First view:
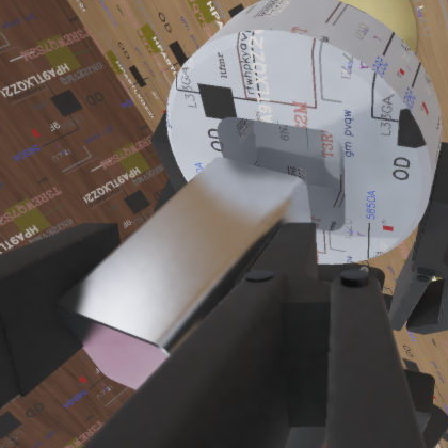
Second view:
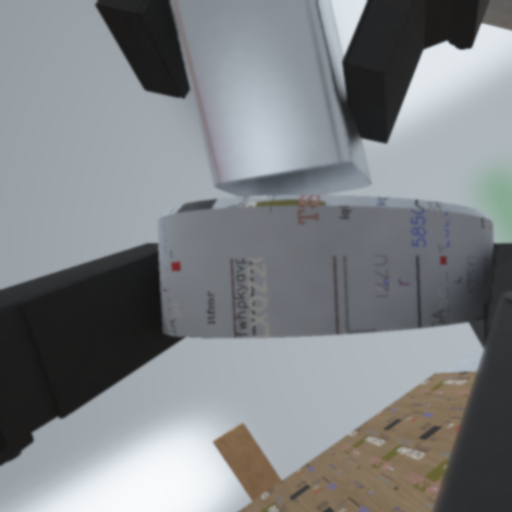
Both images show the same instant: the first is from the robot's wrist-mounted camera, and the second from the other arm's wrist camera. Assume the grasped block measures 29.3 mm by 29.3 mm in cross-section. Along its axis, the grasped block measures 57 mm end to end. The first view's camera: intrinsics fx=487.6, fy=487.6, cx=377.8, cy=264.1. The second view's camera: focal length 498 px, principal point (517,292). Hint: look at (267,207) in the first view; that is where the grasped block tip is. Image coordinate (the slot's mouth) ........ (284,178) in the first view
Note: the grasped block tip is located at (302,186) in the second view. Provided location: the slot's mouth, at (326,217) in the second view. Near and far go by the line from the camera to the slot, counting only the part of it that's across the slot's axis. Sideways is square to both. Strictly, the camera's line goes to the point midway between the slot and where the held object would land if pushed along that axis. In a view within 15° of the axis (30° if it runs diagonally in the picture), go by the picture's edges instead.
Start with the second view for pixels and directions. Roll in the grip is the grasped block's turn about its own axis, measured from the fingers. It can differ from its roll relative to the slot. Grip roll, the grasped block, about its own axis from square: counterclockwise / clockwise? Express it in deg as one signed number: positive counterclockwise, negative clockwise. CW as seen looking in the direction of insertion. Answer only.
0.3
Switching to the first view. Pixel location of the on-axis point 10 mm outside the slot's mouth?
(272,200)
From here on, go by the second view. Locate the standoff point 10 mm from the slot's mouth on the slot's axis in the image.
(324,177)
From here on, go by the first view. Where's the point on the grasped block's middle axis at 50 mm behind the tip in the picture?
(151,341)
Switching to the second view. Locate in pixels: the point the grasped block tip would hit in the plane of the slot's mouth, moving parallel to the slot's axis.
(303,214)
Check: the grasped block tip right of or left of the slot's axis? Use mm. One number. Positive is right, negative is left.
-5
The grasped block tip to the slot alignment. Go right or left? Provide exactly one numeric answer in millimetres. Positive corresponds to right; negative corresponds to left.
5
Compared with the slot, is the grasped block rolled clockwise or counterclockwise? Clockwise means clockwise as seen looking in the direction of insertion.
Counterclockwise
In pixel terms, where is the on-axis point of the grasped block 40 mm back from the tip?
(263,17)
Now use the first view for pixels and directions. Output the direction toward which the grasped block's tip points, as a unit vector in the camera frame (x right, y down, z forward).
[0.38, -0.67, 0.63]
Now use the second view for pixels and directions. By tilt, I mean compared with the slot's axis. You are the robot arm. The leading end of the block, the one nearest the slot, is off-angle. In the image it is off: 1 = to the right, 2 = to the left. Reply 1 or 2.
1
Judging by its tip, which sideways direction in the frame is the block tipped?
Right
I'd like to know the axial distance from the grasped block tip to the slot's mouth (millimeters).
7 mm
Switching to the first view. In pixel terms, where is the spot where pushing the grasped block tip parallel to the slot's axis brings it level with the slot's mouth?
(275,193)
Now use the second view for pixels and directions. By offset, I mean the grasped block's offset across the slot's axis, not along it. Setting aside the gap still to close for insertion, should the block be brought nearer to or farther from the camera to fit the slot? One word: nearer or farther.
farther
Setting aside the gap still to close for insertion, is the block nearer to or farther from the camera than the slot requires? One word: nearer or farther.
nearer
